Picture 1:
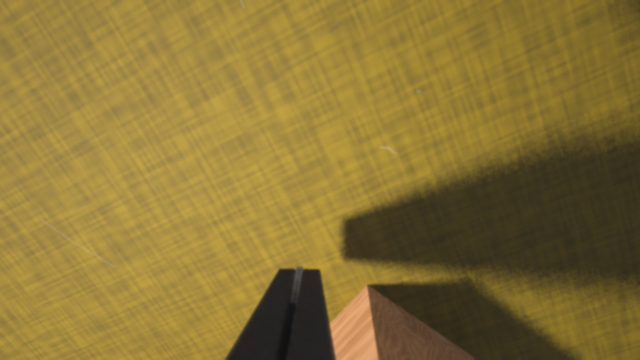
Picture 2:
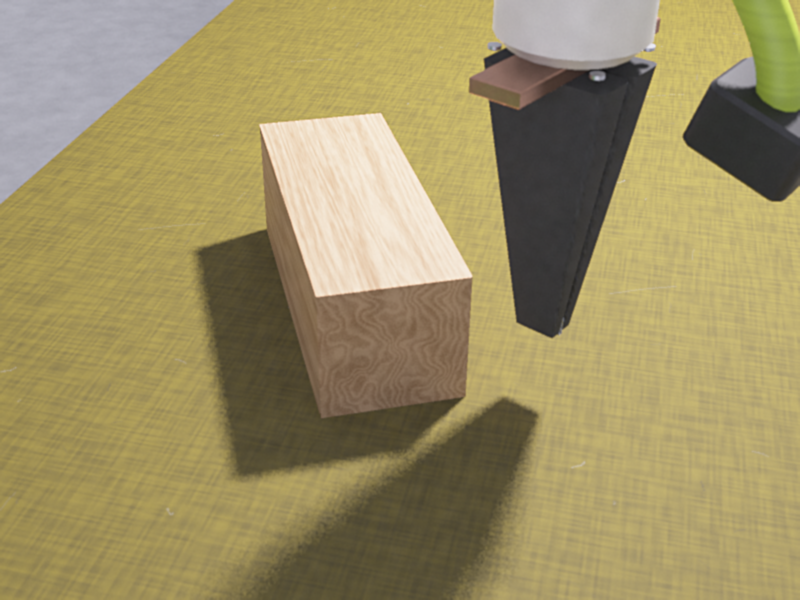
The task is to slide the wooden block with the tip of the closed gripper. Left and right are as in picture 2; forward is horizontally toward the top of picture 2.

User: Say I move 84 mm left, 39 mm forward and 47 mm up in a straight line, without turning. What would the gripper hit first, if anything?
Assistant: The wooden block
